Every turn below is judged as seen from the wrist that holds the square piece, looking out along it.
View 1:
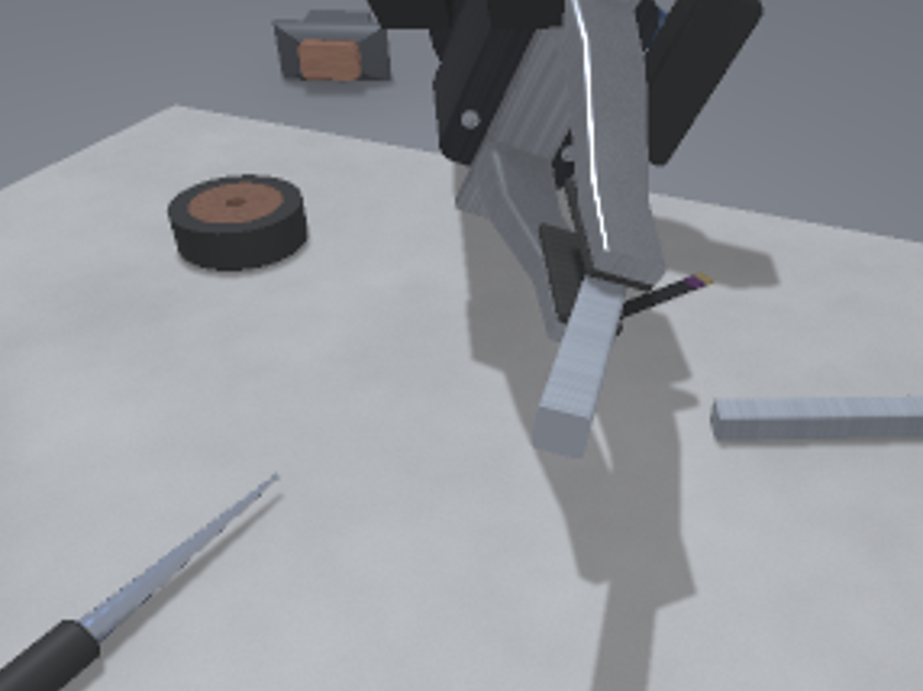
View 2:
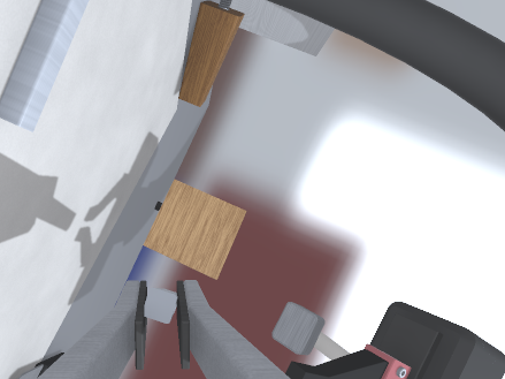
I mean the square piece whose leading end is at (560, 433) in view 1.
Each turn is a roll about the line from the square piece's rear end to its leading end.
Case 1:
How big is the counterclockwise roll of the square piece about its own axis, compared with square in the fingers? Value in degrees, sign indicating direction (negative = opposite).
-18
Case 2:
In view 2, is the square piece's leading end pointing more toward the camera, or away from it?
away
